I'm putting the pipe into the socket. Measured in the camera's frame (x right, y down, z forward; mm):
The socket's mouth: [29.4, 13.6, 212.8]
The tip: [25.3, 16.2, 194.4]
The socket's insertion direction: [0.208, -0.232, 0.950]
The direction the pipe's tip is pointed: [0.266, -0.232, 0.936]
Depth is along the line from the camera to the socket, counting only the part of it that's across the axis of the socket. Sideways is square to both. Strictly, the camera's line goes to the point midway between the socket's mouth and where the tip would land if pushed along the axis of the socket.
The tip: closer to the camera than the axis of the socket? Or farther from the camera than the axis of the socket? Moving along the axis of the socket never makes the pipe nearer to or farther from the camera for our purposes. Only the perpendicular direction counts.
Closer
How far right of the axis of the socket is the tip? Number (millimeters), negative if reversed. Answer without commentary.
-0.5
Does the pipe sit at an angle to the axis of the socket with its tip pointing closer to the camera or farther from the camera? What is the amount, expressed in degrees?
1° closer
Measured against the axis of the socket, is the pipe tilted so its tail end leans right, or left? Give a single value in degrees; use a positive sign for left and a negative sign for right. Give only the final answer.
3
